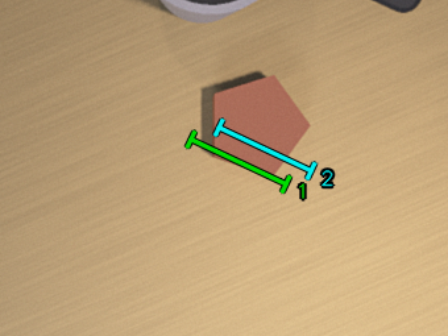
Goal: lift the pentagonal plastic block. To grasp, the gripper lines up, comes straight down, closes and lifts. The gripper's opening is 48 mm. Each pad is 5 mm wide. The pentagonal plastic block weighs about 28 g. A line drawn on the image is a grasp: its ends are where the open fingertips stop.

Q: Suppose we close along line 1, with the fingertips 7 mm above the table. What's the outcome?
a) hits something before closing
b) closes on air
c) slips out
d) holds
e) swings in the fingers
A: d
